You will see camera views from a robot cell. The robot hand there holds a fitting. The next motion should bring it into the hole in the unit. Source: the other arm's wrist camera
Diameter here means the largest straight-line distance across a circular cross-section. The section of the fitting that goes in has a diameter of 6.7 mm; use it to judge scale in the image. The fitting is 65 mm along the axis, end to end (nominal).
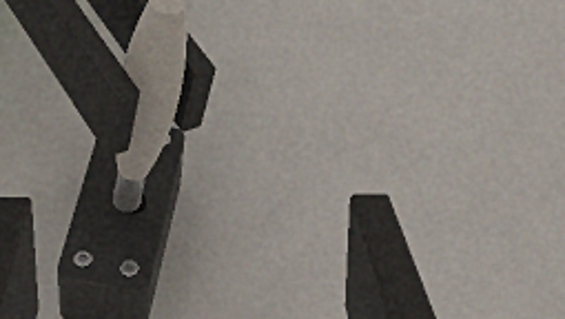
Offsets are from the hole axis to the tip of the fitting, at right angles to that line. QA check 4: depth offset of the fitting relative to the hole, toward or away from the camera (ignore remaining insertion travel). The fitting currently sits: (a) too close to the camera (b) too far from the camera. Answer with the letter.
a

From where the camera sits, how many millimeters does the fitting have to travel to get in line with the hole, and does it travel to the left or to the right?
1.5 mm, to the right

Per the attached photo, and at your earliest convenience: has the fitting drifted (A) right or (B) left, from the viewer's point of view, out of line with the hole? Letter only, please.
B

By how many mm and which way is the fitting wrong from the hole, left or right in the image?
1.5 mm left

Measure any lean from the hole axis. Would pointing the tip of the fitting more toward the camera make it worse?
Yes

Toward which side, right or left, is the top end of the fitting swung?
right
